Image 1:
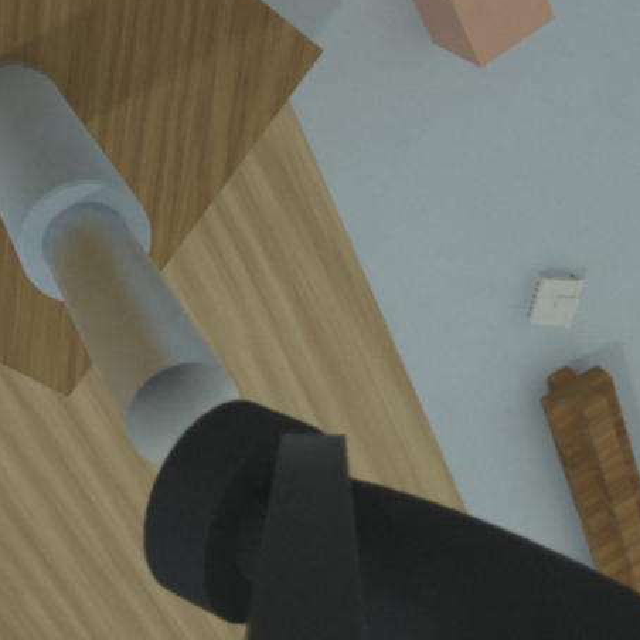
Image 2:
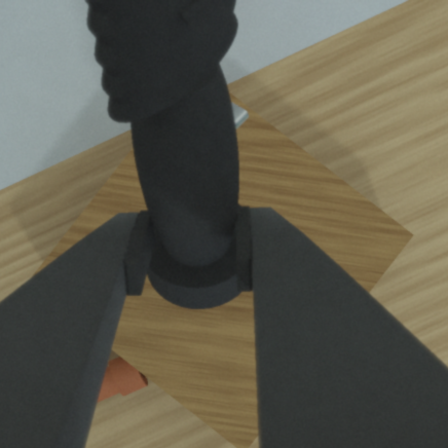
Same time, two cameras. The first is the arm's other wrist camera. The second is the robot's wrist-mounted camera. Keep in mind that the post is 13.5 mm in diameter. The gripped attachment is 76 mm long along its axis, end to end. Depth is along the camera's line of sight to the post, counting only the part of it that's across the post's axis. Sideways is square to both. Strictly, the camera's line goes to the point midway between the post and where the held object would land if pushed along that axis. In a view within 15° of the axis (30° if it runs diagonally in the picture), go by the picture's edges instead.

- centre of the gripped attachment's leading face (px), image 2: (200, 261)
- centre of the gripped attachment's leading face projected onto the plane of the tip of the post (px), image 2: (204, 261)

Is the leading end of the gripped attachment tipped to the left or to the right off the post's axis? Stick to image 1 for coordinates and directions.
left

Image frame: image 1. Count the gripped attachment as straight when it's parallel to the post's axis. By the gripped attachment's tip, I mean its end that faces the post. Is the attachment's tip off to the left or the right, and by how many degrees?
The left, 29°
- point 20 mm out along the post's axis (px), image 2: (199, 252)
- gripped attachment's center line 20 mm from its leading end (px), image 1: (372, 569)
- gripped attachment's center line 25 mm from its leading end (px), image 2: (190, 182)
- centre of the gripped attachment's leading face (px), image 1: (213, 495)
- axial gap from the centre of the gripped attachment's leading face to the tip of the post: 16.6 mm
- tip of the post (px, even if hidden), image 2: (204, 253)
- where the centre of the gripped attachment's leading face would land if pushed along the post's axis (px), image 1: (171, 417)
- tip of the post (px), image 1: (184, 415)

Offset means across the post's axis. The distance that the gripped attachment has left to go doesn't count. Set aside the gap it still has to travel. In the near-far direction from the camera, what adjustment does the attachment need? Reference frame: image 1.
Move it farther from the camera.

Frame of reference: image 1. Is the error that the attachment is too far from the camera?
No

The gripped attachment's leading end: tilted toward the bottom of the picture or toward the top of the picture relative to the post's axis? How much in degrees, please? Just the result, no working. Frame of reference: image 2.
31° down

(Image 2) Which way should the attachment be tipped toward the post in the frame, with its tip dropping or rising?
rising

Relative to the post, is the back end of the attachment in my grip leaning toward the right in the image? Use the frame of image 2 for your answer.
No

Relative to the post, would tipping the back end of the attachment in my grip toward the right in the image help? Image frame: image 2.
Yes
